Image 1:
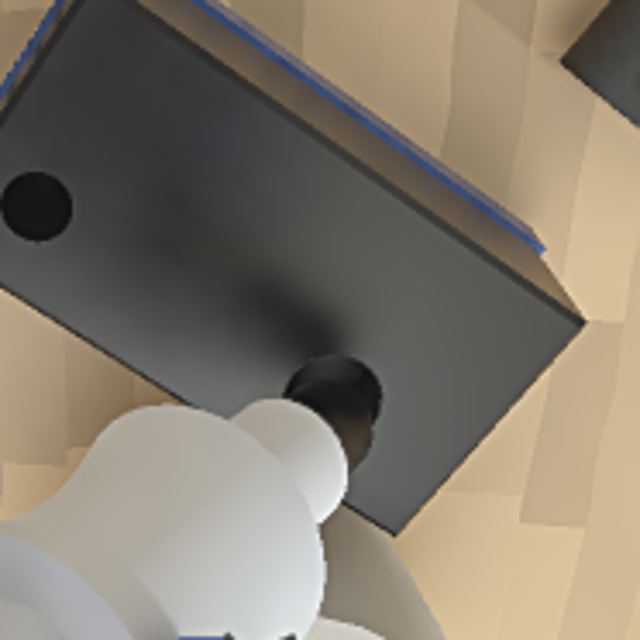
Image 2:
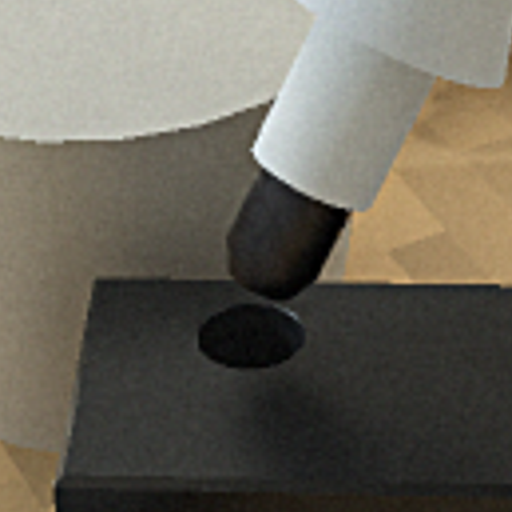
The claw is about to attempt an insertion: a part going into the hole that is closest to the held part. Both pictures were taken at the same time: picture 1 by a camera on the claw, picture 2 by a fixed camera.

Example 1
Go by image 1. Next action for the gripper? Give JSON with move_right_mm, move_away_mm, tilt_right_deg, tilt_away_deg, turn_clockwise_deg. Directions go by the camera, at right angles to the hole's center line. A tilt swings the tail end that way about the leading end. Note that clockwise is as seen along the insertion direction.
{"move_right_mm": -0.7, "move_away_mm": 2.5, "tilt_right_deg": 30, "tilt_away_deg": 10, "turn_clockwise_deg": 0}
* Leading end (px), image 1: (341, 414)
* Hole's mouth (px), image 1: (332, 400)
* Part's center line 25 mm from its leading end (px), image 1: (245, 496)
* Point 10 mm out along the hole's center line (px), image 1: (340, 434)
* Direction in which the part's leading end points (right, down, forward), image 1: [0.53, -0.35, 0.78]
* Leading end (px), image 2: (258, 283)
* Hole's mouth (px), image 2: (250, 335)
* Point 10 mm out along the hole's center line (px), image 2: (248, 269)
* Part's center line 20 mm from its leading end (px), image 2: (330, 139)
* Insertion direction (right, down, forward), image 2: [0.03, 0.85, 0.53]
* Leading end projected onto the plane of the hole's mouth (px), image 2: (261, 346)
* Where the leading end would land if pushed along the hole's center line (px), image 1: (333, 383)
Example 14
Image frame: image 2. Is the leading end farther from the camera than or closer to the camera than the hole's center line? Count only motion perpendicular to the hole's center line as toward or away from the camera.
Closer
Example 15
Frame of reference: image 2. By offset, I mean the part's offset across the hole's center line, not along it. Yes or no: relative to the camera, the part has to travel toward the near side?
No
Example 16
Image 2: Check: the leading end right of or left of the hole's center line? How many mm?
1.2 mm right
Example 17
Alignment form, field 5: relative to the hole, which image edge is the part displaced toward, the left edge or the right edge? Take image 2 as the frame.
Right edge
